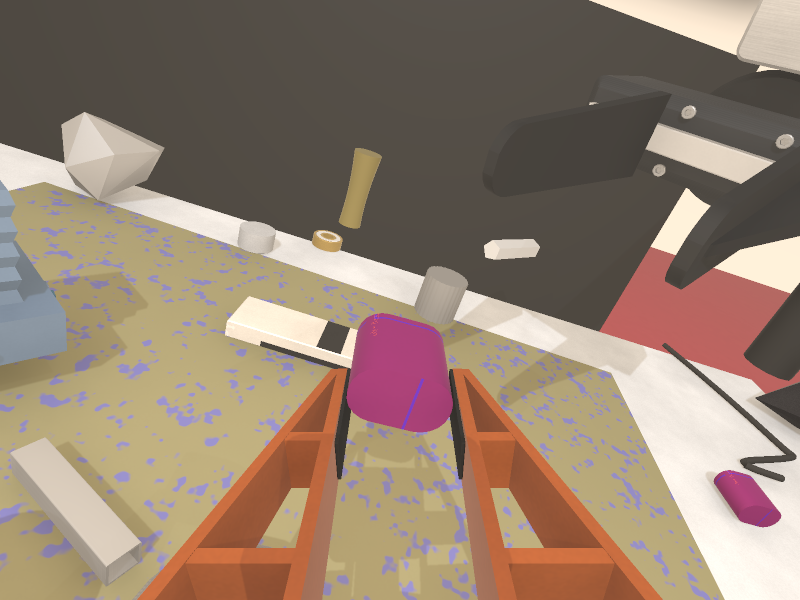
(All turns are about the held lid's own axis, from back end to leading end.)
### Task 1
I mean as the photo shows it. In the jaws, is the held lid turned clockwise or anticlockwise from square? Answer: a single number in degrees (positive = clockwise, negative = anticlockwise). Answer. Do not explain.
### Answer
+17.3
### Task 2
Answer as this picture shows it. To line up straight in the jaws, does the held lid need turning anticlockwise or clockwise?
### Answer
anticlockwise
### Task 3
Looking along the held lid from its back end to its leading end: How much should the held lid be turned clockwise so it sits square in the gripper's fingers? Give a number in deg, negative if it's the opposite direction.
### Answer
-17.3
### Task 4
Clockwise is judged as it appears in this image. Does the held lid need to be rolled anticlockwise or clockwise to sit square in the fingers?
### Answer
anticlockwise
